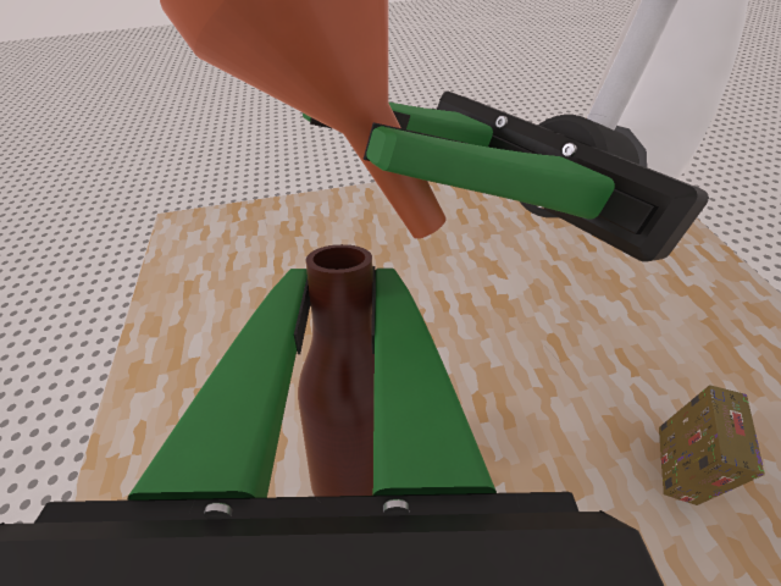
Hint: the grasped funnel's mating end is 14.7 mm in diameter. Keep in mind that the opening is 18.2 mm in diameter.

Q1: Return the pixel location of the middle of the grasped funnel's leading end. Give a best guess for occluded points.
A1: (429, 227)
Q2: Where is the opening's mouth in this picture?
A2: (339, 257)
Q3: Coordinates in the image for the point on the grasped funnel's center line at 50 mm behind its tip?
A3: (336, 69)
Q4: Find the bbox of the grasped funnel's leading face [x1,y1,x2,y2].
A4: [413, 215, 446, 238]
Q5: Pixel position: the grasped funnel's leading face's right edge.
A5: (446, 217)
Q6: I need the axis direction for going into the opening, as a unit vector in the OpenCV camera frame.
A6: [-0.01, 0.86, 0.51]
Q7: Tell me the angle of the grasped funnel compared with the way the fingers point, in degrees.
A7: 126 deg
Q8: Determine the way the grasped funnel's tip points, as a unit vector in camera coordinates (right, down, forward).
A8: [0.52, 0.74, 0.43]
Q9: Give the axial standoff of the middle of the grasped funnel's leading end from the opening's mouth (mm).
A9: 14.8 mm
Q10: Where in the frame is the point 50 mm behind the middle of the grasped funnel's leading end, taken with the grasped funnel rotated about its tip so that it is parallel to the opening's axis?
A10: (440, 36)
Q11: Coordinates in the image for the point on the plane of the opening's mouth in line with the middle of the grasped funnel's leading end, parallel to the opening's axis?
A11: (426, 269)
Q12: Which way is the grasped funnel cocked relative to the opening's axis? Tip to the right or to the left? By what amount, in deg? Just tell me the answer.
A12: right, 32 deg
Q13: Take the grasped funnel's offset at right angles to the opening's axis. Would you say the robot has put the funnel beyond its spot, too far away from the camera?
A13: No
